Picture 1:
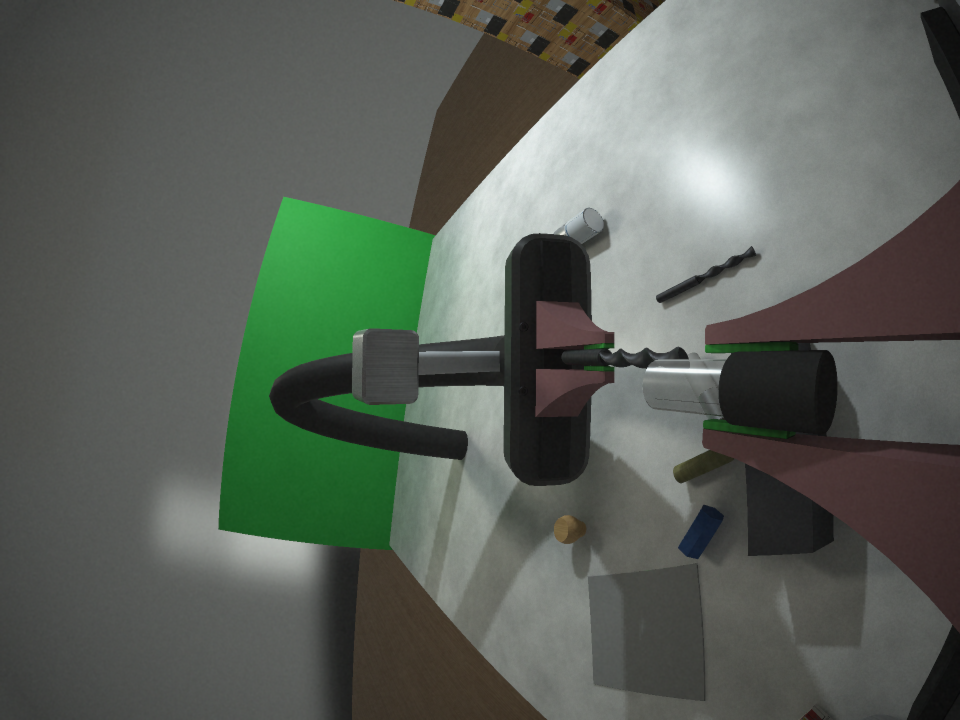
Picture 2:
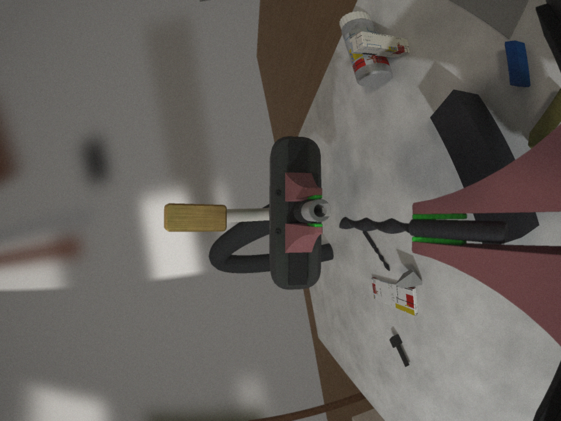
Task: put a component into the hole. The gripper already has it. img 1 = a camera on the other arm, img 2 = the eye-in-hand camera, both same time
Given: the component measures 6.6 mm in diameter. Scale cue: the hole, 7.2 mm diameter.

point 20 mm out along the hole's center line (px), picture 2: (332, 209)
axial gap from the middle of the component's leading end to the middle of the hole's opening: 1 mm
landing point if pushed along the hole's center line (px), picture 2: (341, 222)
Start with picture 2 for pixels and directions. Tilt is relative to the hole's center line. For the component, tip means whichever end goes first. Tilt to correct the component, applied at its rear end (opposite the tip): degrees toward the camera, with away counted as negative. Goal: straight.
16°
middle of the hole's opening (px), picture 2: (320, 210)
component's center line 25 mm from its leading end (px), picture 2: (374, 224)
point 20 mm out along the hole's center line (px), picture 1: (604, 381)
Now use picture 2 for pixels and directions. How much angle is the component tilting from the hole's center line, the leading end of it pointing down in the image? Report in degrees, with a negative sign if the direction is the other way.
-1
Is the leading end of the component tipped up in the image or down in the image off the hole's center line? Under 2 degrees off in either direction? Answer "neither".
neither
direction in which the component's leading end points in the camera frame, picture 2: [-0.37, 0.00, 0.93]
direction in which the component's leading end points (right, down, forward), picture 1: [0.17, 0.01, -0.99]
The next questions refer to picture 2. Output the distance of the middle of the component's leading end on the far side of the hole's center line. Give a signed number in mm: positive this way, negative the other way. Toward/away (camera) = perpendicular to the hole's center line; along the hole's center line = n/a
12
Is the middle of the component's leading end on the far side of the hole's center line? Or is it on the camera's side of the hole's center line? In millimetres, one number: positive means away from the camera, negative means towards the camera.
12
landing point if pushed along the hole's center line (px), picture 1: (686, 358)
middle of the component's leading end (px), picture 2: (342, 222)
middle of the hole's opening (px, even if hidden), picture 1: (657, 384)
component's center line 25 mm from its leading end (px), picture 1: (637, 357)
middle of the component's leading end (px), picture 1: (684, 358)
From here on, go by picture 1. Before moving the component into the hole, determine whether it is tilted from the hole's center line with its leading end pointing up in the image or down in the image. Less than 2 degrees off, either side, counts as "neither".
neither
